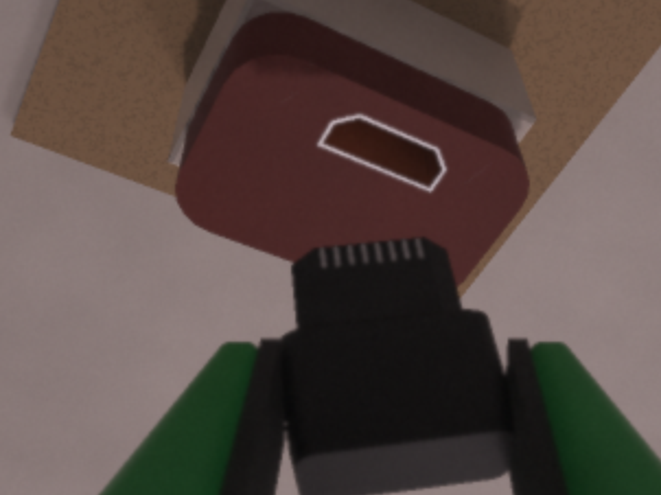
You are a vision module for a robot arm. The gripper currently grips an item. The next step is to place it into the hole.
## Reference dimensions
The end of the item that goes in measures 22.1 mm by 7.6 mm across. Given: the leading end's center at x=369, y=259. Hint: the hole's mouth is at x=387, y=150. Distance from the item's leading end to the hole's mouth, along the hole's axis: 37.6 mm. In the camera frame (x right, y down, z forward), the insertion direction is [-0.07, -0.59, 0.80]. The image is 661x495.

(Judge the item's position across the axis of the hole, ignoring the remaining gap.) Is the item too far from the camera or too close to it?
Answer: Too close to the camera, by 7.5 mm.
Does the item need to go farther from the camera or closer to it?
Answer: Farther from the camera, by 7.5 mm.
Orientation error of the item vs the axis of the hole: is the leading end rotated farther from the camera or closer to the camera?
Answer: closer
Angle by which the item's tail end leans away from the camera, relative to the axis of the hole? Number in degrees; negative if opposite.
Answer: +7
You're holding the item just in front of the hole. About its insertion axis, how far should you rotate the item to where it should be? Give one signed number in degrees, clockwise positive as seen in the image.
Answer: +29°
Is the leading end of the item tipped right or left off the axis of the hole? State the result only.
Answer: left
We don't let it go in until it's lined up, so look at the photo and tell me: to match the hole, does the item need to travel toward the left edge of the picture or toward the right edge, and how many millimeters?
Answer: Toward the right edge, 4.4 mm
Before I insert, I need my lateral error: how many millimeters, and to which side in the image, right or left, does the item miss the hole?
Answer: 4.4 mm, left
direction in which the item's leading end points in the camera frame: [-0.15, -0.67, 0.72]
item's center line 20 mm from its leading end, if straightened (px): x=376, y=366
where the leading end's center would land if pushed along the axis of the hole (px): x=359, y=117
